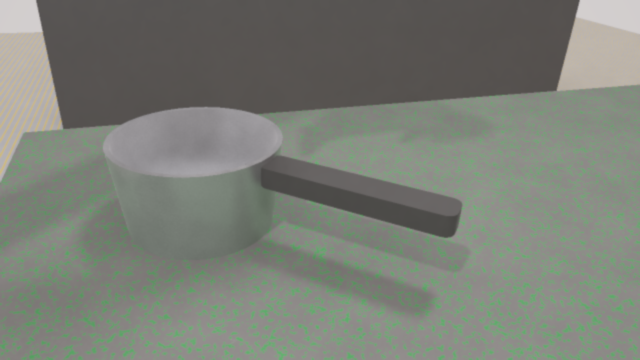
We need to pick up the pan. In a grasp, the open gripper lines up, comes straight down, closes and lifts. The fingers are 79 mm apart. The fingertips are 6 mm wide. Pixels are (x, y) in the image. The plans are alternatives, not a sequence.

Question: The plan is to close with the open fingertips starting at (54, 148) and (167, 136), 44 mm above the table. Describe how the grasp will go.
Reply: A finger hits the pan on the way in.

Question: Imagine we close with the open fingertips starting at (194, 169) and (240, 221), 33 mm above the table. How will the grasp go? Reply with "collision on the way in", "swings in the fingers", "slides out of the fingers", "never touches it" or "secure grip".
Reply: secure grip

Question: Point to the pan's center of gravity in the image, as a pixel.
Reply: (210, 189)
